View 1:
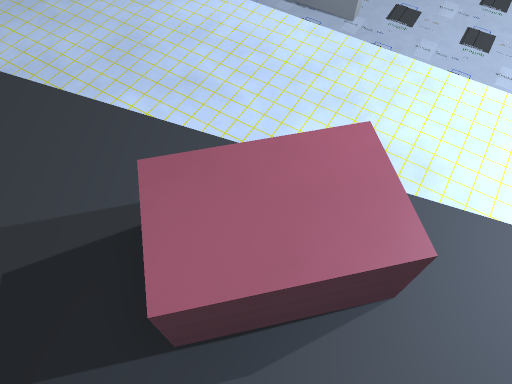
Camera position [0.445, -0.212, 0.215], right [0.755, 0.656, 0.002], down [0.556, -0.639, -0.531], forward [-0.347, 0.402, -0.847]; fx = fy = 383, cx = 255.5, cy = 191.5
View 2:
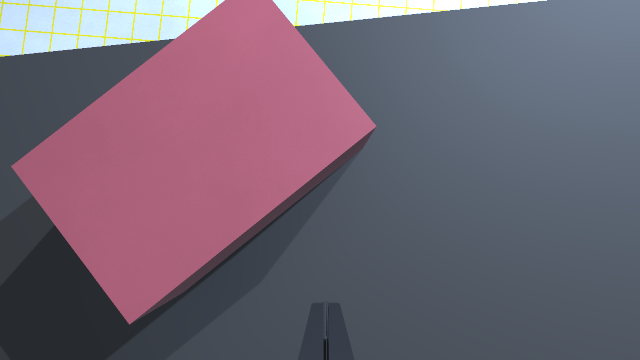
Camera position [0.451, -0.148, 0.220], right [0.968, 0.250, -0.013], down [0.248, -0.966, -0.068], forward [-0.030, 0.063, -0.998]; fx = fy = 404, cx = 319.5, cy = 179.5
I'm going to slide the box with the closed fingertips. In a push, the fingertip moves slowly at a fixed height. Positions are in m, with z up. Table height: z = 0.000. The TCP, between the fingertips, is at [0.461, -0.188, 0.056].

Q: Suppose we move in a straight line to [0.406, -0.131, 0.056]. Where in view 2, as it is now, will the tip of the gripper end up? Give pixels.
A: [230, 140]

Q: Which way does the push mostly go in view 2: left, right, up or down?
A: up

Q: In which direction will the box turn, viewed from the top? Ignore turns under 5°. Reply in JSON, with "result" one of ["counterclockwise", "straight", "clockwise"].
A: {"result": "counterclockwise"}
